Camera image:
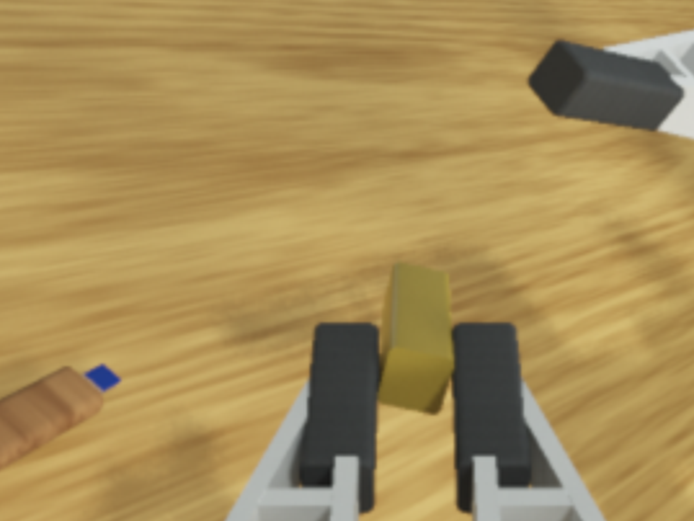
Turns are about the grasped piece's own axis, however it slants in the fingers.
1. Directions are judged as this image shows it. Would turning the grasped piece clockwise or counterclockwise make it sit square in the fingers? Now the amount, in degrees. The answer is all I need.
13° counterclockwise

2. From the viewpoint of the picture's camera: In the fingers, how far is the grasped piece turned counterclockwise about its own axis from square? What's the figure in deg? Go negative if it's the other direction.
-13

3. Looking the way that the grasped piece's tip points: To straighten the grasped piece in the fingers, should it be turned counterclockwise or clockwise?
Counterclockwise

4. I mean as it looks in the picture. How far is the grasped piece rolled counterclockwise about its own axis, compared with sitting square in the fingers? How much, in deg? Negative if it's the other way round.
-13

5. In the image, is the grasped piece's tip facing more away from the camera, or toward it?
Away
